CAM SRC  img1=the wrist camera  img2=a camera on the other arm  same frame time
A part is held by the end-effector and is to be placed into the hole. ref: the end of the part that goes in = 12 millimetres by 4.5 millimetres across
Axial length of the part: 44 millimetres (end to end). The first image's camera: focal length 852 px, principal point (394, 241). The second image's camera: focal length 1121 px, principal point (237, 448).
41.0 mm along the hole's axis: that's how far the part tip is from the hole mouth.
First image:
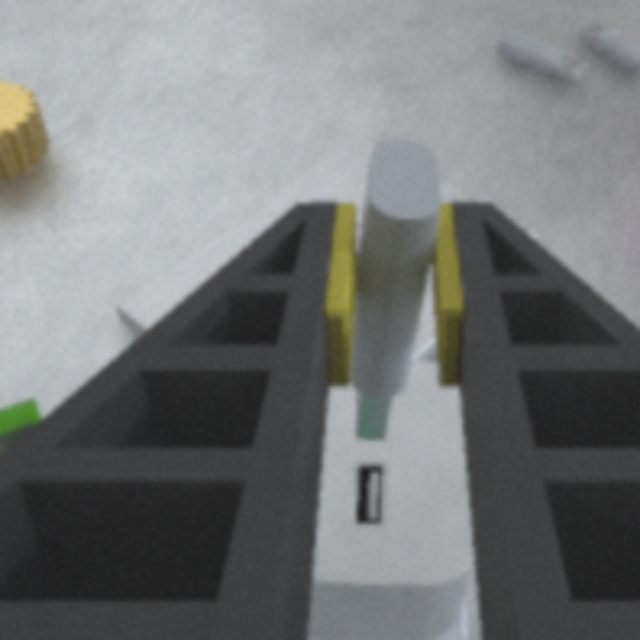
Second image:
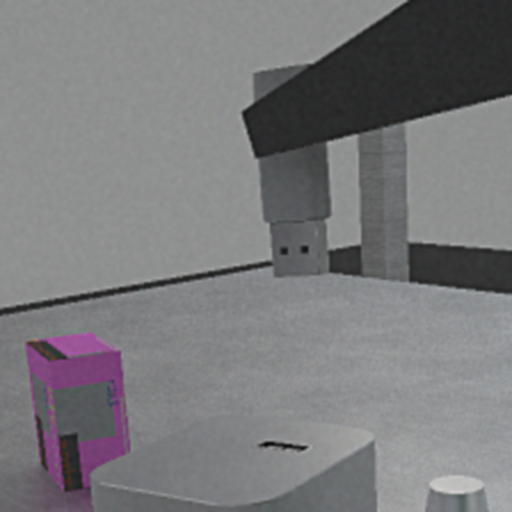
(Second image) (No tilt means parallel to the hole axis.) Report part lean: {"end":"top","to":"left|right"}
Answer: {"end":"top","to":"left"}
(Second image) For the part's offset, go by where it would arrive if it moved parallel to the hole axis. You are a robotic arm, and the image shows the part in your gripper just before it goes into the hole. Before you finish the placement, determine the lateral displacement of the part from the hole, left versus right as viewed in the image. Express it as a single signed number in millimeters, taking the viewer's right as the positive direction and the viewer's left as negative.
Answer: +6.3 mm
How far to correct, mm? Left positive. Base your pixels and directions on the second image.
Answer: 6.3 mm
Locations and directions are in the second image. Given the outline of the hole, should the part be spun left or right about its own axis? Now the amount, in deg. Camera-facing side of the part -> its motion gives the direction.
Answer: left, 0.9°
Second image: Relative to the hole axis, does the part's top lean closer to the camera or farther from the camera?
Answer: farther
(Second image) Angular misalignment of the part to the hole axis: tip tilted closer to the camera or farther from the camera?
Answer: closer
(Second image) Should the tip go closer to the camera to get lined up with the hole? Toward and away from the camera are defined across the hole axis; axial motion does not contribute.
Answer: no
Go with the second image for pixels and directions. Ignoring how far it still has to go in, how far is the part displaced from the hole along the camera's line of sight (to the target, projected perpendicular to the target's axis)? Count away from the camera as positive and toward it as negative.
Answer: -4.6 mm
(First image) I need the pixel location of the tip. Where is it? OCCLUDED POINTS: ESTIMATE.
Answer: (370, 407)
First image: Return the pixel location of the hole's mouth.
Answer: (369, 493)
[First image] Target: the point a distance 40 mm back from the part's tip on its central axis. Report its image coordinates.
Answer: (401, 201)
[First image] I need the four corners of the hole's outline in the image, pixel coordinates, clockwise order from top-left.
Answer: (358, 464), (382, 465), (380, 524), (355, 523)
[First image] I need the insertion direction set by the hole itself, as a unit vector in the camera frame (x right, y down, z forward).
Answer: [-0.05, 0.70, 0.71]
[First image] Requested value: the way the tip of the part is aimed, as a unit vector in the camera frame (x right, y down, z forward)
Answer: [-0.11, 0.75, 0.66]
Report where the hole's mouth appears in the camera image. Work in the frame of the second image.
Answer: (282, 446)
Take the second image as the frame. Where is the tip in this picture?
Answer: (301, 275)
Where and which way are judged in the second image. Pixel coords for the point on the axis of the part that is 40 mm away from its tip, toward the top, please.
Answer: (287, 87)
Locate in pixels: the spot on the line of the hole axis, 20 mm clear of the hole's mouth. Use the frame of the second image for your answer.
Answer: (278, 364)
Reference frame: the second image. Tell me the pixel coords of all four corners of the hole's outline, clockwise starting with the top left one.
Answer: (255, 446), (266, 440), (310, 447), (299, 452)
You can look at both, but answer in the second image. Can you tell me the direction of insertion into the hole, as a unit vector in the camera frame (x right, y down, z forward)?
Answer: [0.06, 0.95, 0.30]
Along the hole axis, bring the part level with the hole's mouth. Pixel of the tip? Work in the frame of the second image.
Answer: (309, 451)
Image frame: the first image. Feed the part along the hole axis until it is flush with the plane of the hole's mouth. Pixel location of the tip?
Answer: (365, 532)
